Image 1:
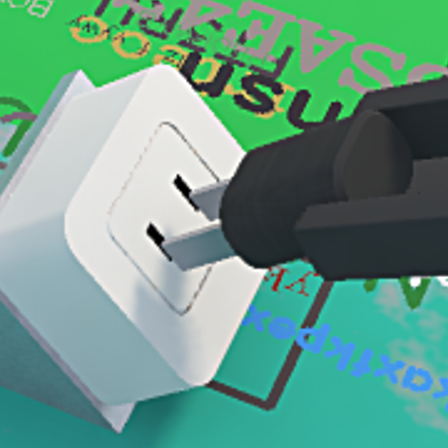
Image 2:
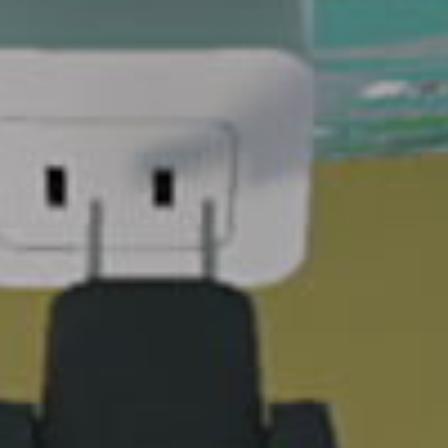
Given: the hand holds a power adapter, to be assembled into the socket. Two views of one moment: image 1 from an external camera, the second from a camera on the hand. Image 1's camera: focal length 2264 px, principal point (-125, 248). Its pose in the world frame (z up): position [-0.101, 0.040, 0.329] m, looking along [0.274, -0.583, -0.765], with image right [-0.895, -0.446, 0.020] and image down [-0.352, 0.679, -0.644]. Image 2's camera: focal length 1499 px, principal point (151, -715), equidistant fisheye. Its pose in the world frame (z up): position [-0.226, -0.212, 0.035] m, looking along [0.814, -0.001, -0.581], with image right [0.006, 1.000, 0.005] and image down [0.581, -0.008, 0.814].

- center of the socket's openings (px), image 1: (174, 217)
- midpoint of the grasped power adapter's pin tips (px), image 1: (185, 231)
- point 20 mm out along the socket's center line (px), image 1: (261, 189)
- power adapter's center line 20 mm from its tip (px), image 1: (274, 203)
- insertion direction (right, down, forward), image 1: [-0.63, 0.22, 0.74]
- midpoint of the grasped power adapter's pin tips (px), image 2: (151, 214)
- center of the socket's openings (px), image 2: (109, 188)
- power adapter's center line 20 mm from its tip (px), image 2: (151, 341)
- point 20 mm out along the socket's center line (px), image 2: (105, 310)
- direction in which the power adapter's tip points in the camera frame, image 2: [0.00, -0.19, 0.98]
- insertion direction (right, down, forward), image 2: [0.00, -0.19, 0.98]
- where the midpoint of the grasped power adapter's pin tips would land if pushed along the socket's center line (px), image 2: (151, 186)
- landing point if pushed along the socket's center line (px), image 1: (164, 238)

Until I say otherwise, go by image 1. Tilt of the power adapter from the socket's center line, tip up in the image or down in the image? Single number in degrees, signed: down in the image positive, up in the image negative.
0

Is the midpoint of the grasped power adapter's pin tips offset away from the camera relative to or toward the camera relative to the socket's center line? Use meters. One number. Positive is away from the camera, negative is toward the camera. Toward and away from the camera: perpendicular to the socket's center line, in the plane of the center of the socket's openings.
-0.0041

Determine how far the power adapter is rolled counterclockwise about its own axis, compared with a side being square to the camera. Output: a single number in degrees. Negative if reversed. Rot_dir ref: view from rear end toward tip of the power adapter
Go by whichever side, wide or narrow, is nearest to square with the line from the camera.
32

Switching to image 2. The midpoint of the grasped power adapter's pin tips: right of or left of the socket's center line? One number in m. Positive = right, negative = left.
0.0050

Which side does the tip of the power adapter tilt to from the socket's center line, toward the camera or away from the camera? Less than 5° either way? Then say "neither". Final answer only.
neither
